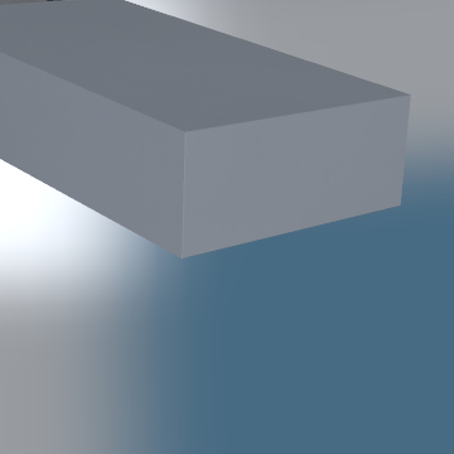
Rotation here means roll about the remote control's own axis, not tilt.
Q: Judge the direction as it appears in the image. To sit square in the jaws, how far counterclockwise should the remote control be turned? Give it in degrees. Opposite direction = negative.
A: -17
